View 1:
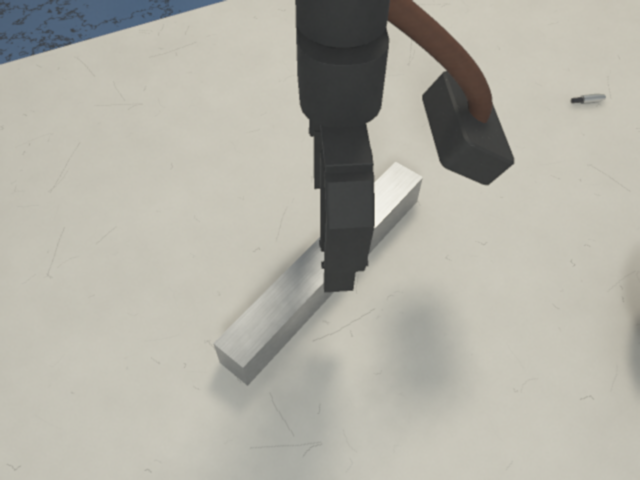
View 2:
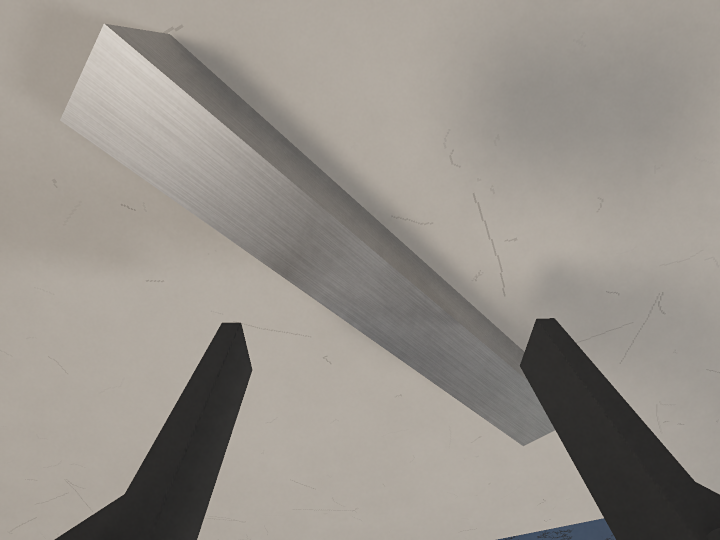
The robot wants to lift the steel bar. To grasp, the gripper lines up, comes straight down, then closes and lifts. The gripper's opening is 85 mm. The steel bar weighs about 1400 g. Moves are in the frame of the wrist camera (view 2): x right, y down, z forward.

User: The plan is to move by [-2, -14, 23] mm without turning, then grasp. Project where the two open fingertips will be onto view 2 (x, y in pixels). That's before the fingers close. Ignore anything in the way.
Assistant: [263, 295] and [491, 292]

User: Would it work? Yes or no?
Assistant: No
